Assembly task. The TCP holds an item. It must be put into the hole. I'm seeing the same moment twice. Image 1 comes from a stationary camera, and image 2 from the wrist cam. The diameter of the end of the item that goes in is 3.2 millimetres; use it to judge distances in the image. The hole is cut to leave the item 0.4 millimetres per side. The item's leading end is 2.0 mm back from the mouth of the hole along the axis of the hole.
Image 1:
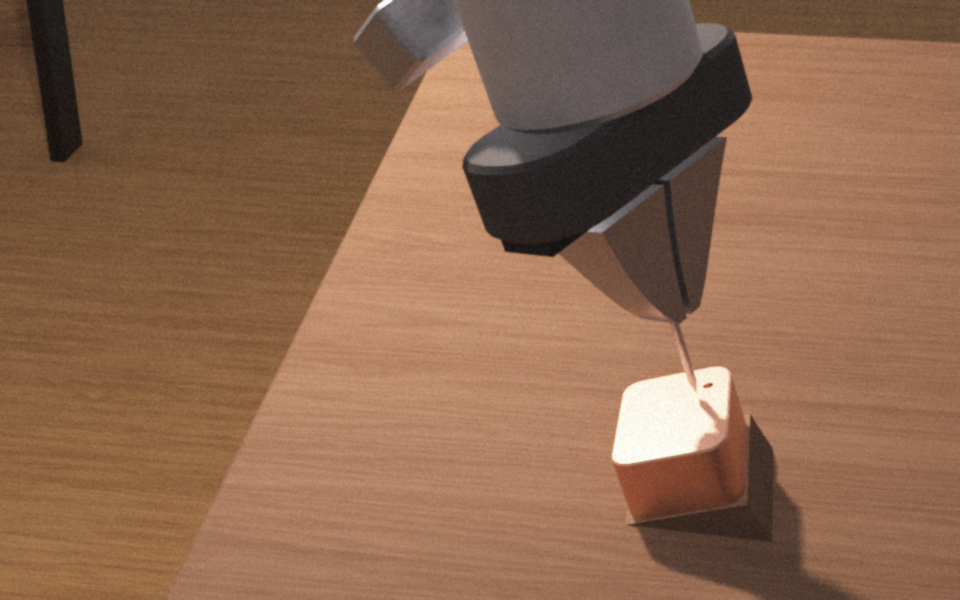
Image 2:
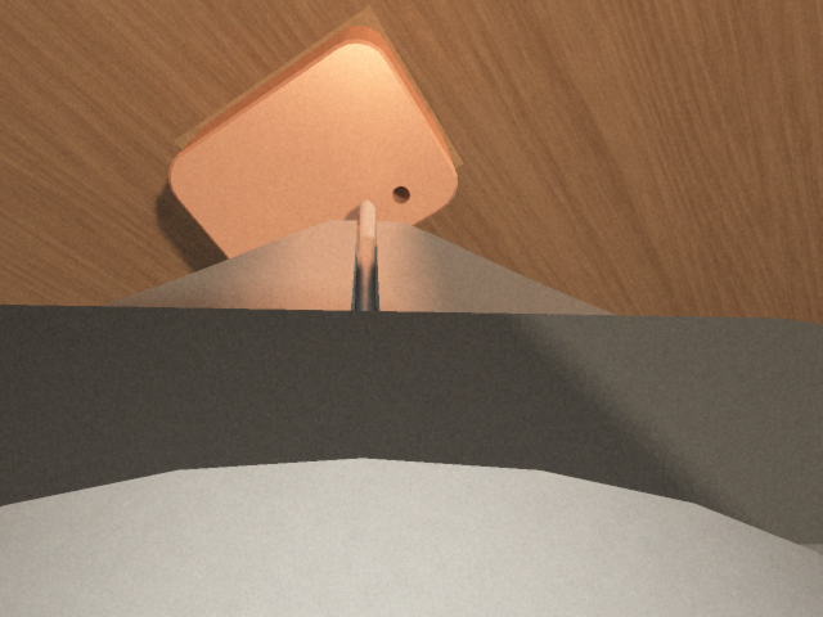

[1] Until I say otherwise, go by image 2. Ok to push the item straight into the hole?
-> No. Move the item 0.73 cm to the right. Then push it straight in.
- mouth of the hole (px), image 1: (708, 385)
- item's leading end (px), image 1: (696, 392)
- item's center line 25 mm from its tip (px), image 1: (676, 332)
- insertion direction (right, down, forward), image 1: [0.32, 0.86, 0.40]
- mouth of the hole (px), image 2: (400, 195)
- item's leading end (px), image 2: (367, 200)
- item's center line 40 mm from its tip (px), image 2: (365, 286)
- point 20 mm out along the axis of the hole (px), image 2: (404, 230)
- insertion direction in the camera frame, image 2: [-0.05, -0.49, 0.87]
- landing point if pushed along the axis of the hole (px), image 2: (367, 197)
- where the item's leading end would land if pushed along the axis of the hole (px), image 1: (697, 397)
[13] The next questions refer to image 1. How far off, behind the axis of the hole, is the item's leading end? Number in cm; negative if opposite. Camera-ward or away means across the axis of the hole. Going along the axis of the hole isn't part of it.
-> -0.56
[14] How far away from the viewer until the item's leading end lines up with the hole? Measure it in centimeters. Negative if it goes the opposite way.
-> 0.56
